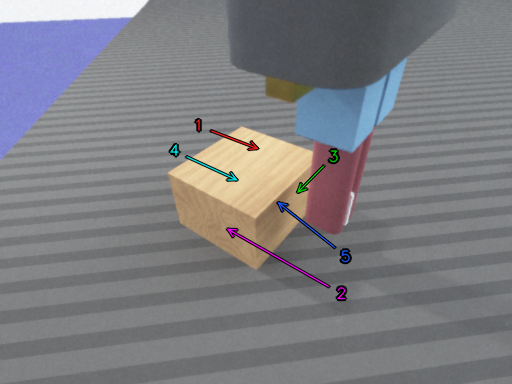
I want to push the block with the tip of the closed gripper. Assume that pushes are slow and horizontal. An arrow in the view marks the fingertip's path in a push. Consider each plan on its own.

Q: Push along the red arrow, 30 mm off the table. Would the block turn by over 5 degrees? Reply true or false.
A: true

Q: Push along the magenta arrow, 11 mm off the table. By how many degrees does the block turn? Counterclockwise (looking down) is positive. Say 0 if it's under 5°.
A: -31

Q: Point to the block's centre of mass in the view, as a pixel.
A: (248, 190)

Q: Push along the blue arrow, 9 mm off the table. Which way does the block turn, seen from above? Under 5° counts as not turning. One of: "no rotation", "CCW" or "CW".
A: CCW
